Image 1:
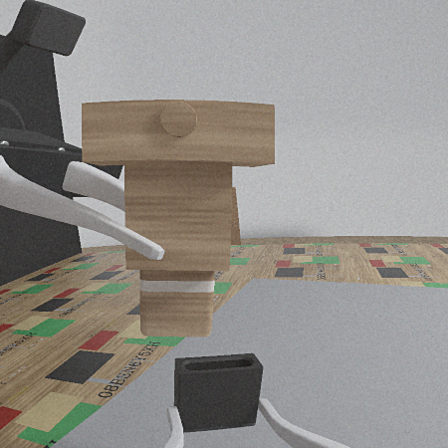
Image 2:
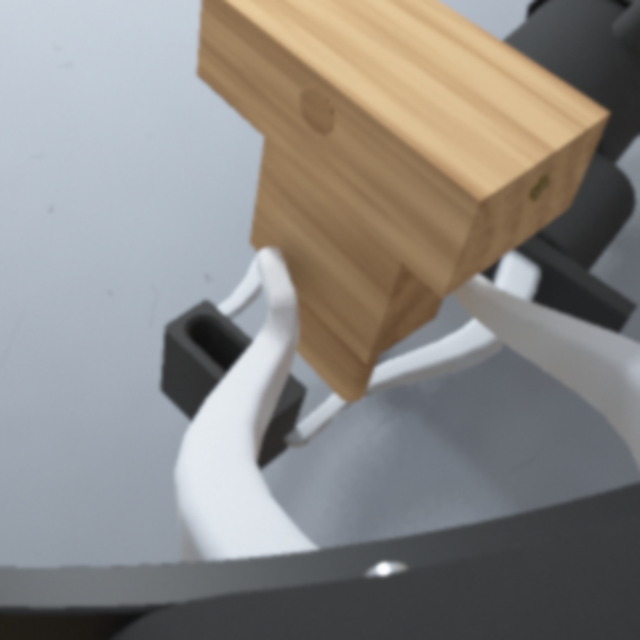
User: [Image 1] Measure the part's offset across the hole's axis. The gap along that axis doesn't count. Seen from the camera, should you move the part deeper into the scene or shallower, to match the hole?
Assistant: Deeper
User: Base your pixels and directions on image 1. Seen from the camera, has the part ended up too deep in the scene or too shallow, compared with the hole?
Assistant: Too shallow
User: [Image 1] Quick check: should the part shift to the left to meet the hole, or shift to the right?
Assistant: It should shift to the right.
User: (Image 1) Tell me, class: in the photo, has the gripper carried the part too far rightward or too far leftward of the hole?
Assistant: It has carried it too far leftward.
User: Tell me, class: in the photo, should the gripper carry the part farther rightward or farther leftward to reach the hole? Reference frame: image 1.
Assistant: It should carry it farther rightward.
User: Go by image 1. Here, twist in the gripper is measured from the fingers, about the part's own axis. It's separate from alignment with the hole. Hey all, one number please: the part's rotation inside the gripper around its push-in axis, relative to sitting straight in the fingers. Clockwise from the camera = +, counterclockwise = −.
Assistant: -29°
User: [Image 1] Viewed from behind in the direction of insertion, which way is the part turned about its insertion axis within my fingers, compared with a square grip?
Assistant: Anticlockwise
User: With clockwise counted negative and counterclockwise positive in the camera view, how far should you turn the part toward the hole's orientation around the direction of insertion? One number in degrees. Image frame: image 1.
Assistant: +7°
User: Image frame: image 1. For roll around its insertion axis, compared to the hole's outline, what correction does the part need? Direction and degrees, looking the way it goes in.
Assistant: Counterclockwise 7°
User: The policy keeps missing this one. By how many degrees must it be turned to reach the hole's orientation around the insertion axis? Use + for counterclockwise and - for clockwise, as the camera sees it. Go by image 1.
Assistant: 7°
